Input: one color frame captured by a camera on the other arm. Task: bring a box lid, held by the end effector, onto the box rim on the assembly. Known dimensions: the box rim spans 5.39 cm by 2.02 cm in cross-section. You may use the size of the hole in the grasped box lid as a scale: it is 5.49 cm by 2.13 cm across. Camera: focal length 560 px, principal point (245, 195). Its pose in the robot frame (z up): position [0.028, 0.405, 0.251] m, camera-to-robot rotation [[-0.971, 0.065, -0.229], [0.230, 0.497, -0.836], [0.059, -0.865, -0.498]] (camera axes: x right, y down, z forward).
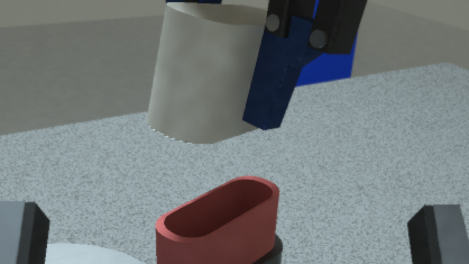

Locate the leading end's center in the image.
(216, 120)
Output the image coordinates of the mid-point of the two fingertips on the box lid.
(221, 104)
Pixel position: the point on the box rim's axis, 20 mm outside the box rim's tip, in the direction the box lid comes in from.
(223, 154)
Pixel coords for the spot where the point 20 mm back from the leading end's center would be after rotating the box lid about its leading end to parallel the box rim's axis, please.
(219, 60)
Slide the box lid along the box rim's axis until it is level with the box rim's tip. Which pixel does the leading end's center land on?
(213, 201)
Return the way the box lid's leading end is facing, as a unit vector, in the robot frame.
[0.19, 0.04, -0.98]
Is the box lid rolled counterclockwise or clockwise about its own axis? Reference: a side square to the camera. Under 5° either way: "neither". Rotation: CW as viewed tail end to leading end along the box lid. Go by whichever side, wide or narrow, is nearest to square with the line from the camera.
clockwise
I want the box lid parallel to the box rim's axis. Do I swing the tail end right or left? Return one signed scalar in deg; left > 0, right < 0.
10
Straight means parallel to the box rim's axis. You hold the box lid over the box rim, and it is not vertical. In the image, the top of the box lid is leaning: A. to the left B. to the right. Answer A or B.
B
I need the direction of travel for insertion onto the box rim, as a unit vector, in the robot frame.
[0.00, 0.00, -1.00]
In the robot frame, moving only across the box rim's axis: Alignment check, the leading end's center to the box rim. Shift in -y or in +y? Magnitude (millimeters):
4 mm +y
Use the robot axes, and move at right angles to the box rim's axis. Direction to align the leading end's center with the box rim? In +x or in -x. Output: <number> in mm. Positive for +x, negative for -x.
-2
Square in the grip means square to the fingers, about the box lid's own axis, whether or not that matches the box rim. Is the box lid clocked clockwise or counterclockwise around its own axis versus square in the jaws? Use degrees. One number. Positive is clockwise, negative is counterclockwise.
-7
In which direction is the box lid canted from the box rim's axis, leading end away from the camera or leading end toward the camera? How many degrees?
4° toward
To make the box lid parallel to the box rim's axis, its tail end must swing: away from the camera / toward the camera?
toward
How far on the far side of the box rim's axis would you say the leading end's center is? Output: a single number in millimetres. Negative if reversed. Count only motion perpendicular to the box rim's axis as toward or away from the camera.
3
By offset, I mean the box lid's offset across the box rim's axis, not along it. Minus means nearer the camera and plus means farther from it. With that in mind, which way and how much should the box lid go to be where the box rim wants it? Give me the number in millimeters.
-3 mm
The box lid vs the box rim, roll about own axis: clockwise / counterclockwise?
counterclockwise
